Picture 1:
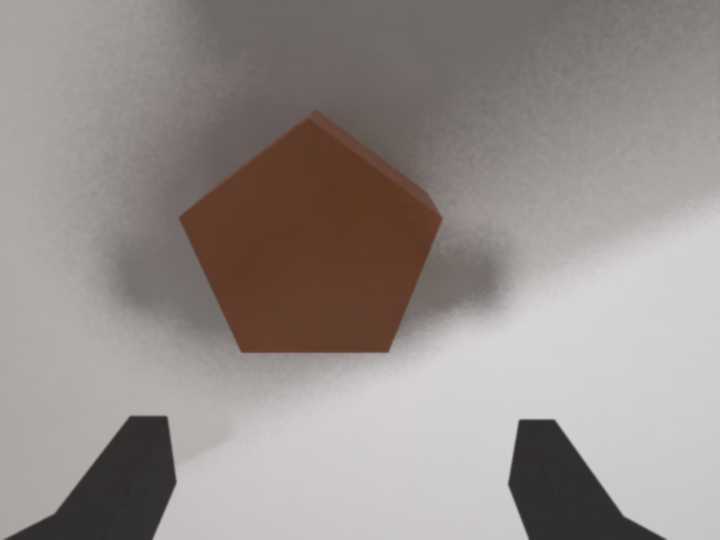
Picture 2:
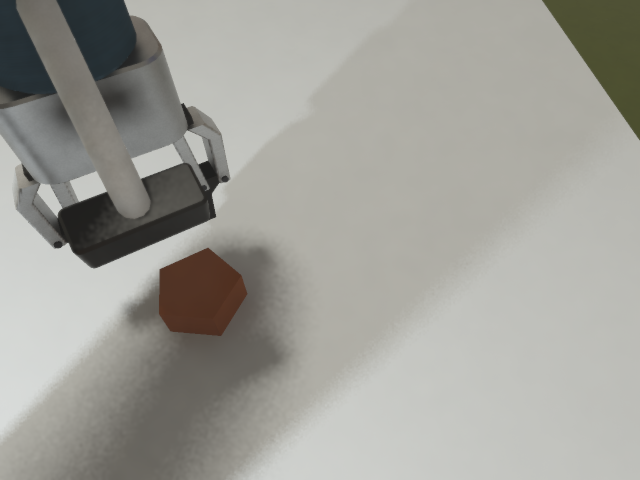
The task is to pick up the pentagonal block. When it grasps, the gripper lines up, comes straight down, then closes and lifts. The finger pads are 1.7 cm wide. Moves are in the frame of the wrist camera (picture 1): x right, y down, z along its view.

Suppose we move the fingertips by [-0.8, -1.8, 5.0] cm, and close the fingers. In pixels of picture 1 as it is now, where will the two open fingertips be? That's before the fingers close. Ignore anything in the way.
[208, 327] and [434, 330]

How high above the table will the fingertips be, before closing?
1.4 cm

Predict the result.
It's held firmly, and lifts cleanly.

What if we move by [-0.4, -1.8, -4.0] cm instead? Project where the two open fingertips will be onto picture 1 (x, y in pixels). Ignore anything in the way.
[6, 413] and [577, 418]

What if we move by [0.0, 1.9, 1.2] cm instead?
[193, 518] and [496, 519]

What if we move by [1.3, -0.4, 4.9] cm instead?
[279, 377] and [506, 380]
